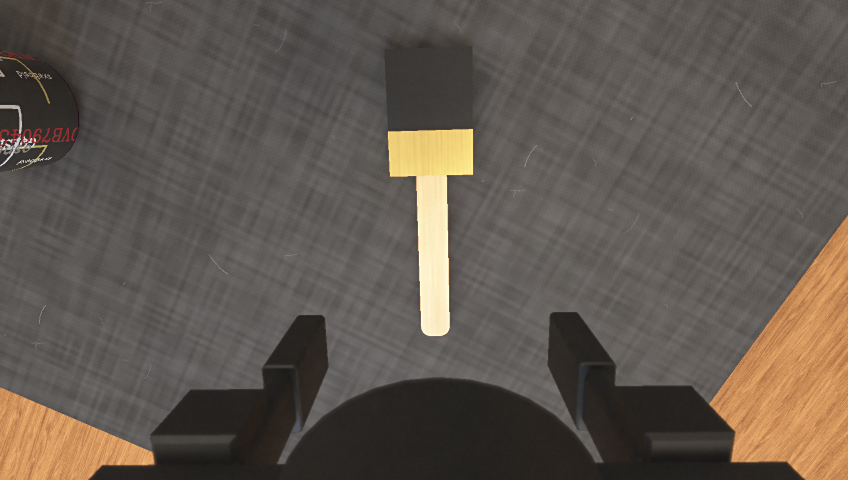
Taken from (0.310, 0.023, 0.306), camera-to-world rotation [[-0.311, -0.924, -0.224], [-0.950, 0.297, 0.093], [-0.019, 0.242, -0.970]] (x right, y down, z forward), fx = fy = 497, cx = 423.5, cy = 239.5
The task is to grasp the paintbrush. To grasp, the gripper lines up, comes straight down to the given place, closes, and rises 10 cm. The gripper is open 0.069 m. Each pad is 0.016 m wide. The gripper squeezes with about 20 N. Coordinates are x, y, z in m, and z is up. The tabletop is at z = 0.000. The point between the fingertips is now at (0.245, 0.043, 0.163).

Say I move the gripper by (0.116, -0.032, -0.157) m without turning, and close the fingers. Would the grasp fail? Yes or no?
Yes
